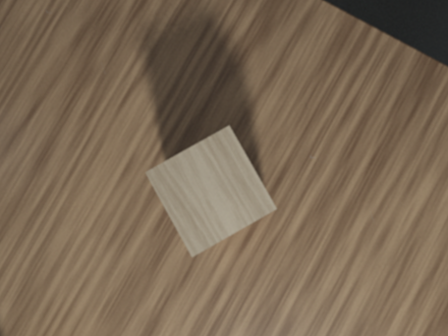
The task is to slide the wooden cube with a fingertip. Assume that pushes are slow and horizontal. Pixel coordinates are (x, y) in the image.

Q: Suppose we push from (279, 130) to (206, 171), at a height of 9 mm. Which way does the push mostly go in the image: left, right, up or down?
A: left

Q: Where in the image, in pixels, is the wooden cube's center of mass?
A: (214, 191)

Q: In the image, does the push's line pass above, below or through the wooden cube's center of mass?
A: Above it

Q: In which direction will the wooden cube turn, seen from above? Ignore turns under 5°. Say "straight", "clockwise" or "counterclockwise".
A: counterclockwise
